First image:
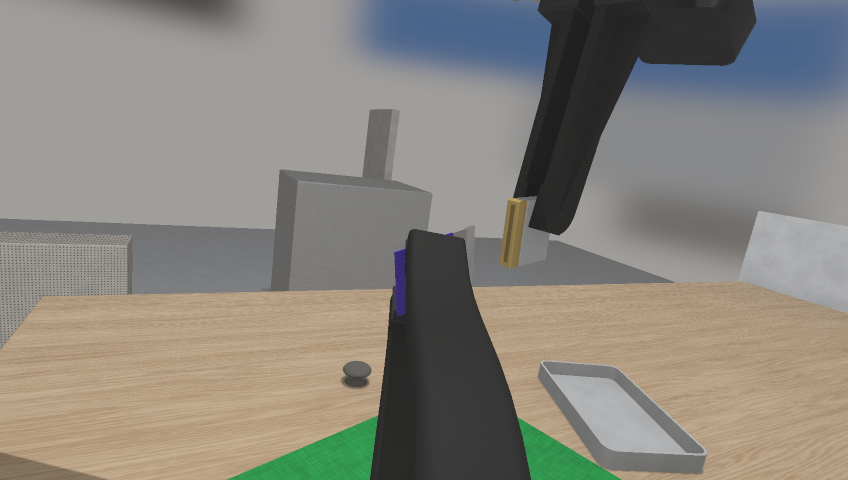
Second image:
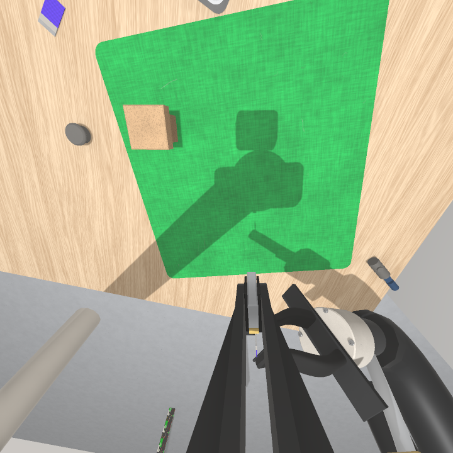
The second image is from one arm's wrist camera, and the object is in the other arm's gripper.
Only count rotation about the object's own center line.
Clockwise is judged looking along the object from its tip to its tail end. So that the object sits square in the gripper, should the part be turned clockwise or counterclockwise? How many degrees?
22° counterclockwise

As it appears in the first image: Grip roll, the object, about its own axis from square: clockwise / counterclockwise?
Counterclockwise
